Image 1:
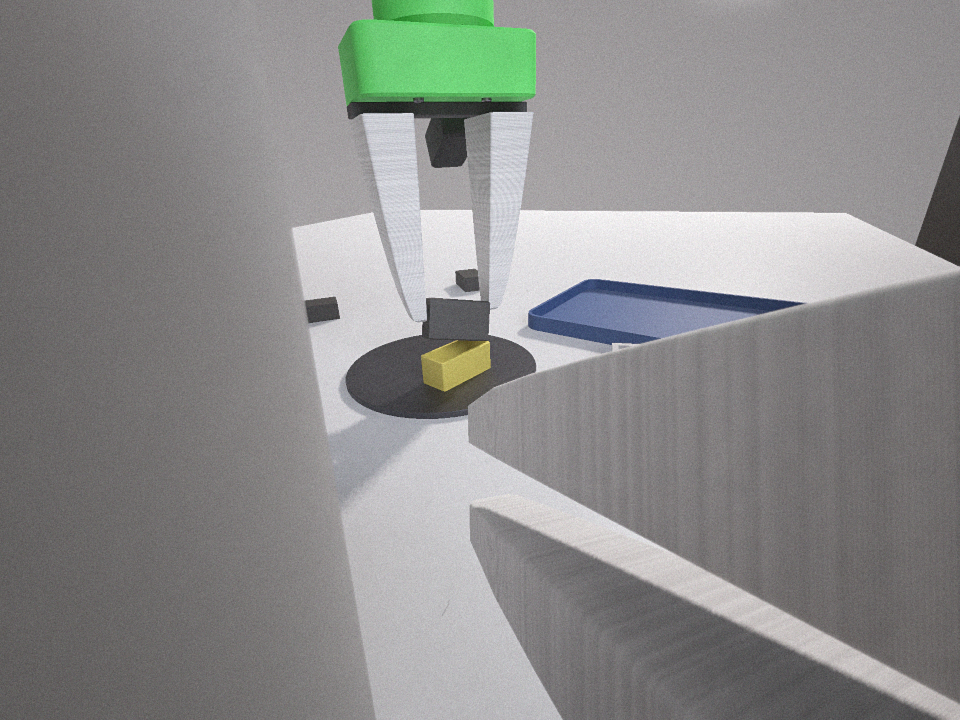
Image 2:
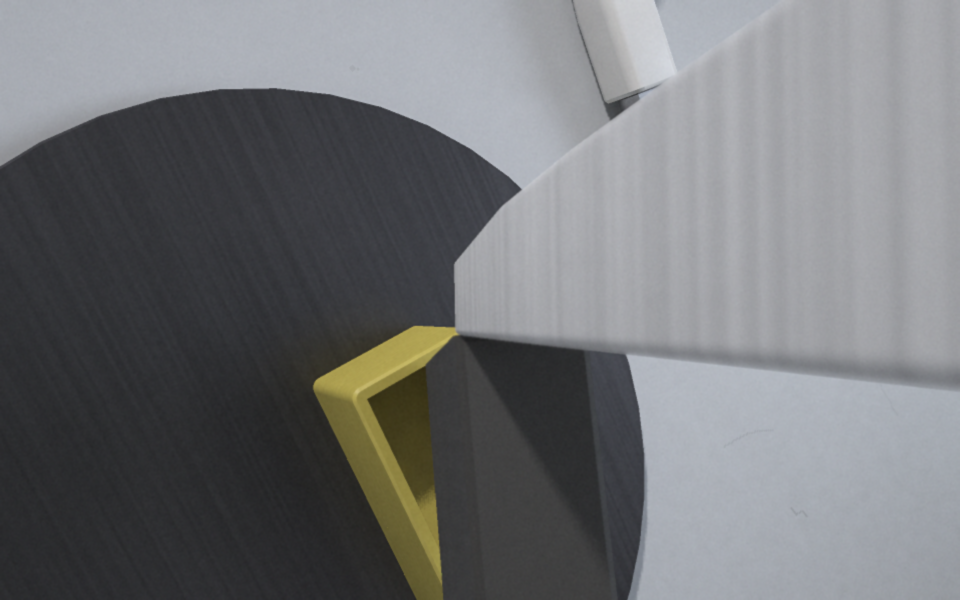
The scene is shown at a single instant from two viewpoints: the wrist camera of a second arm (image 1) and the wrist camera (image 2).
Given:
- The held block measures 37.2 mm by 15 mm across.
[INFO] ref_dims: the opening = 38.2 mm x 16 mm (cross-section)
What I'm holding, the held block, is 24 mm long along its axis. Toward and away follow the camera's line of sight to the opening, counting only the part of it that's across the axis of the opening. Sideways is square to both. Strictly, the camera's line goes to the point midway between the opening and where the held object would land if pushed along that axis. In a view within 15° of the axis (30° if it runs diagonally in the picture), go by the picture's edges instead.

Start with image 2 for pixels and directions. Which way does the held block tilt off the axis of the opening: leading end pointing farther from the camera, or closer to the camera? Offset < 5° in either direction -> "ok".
farther
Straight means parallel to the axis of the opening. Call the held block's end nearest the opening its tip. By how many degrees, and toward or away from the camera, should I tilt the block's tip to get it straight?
19 degrees, toward the camera.
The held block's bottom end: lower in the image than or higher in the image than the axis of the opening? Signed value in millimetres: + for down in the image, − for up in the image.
0
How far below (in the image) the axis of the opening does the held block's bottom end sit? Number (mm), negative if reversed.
0
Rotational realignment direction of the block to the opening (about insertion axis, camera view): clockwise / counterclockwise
counterclockwise
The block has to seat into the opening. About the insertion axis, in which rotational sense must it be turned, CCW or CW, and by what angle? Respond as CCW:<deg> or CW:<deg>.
CCW:25
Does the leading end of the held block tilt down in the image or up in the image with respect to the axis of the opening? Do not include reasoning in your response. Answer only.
down
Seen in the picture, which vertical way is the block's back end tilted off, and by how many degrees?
Up, 4°
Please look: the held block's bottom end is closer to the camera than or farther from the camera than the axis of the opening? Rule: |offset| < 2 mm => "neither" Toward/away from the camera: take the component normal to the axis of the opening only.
neither
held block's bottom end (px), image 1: [455, 339]
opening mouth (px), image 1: [456, 348]
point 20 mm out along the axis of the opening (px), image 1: [454, 317]
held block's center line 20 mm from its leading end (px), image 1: [456, 306]
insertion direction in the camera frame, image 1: [0.04, 0.91, 0.41]
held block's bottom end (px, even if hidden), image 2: [492, 503]
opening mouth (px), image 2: [476, 493]
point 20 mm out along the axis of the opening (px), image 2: [554, 526]
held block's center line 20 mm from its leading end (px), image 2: [531, 506]
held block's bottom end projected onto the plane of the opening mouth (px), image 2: [473, 495]
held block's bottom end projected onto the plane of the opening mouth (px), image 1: [455, 348]
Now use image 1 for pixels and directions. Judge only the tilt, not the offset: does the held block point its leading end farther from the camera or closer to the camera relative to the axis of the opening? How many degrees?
closer, 18°
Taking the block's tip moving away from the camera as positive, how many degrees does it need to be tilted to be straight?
18°
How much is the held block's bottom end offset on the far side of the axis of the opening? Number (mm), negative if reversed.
0
